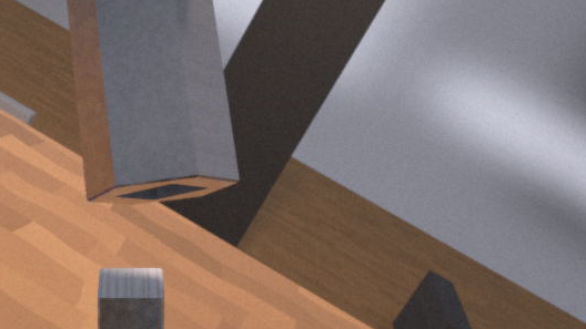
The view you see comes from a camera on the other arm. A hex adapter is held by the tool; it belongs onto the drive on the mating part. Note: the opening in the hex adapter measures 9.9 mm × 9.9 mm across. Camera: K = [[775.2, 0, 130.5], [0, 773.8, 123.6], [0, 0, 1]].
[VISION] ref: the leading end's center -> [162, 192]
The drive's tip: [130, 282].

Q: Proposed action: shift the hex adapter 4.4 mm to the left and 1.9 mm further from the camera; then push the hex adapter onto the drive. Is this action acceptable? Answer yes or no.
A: No. Tilt the hex adapter's tail end 7 degrees to the right and 29 degrees nearer to the camera, pivoting on its leading end. Turn it 35 degrees anticlockwise, as seen from its tail end. Then make that move, and slide it straight on.

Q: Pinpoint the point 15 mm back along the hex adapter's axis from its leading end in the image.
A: [149, 89]

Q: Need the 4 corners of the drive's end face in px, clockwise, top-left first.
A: [99, 267], [162, 267], [164, 298], [97, 298]

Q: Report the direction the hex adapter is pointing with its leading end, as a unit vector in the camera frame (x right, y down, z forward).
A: [0.11, 0.97, -0.24]

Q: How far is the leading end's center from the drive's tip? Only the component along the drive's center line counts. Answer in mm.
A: 14.9 mm

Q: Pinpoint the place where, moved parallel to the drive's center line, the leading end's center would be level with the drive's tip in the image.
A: [161, 288]
